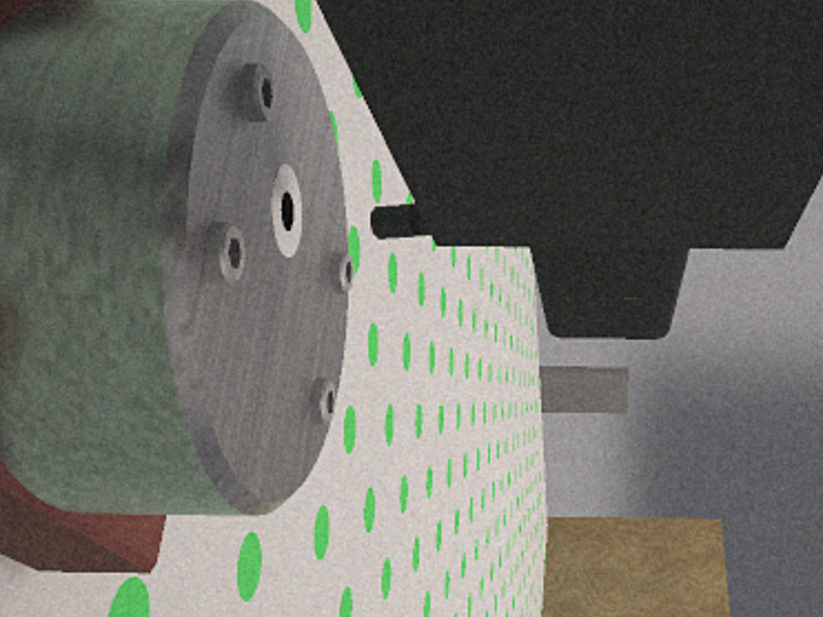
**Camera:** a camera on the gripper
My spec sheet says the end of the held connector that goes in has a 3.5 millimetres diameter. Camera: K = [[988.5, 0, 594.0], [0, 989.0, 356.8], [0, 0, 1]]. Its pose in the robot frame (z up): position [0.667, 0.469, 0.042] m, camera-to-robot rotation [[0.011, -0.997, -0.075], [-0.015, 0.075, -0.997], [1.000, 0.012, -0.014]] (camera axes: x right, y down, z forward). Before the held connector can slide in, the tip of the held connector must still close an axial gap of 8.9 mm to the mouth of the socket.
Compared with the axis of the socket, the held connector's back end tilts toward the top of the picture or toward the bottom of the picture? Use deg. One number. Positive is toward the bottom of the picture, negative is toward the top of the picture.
-5

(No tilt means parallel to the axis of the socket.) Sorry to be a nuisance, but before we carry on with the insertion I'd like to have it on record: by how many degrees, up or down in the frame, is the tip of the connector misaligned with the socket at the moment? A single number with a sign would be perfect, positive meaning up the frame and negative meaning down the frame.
-5°

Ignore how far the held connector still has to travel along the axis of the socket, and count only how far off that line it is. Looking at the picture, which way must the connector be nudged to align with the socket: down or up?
Up

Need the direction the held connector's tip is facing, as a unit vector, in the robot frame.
[-0.10, 0.03, -0.99]

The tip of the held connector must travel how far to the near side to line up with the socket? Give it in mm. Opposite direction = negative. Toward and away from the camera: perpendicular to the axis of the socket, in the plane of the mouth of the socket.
0.7

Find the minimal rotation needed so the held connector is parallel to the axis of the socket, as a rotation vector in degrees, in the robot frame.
[-2, -5, 0]

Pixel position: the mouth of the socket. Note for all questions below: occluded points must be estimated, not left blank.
(287, 211)

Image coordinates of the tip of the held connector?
(372, 223)

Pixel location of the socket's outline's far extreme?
(293, 211)

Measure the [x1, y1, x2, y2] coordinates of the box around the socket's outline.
[280, 191, 293, 231]

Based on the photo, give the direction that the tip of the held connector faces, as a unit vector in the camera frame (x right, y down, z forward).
[-1.00, 0.09, -0.01]

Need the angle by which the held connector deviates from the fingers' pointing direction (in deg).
90 deg

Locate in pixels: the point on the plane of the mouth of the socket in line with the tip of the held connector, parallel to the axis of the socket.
(289, 222)
